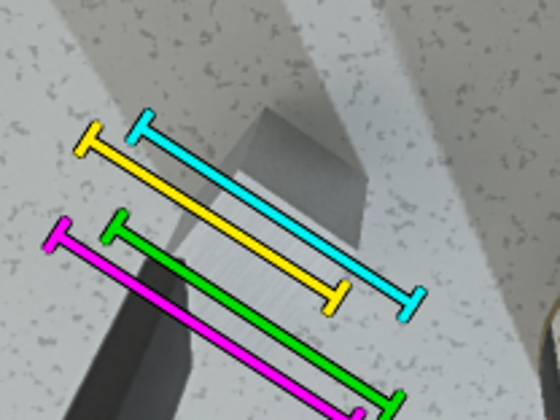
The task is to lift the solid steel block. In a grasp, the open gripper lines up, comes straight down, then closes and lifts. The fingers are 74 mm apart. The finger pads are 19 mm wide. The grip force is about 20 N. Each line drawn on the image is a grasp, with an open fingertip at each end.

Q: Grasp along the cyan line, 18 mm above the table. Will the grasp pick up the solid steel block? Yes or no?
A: Yes
